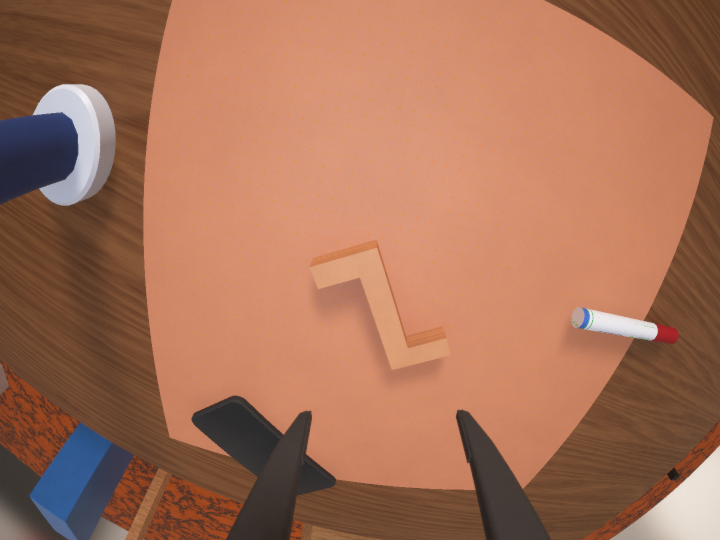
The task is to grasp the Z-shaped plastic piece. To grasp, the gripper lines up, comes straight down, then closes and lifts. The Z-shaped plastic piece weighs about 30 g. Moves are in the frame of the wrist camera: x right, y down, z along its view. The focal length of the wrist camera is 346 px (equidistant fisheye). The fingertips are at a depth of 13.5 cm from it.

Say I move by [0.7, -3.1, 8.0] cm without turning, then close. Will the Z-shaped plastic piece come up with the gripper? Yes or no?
No

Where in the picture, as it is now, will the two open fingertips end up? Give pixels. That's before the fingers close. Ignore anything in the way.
[338, 316] and [435, 316]
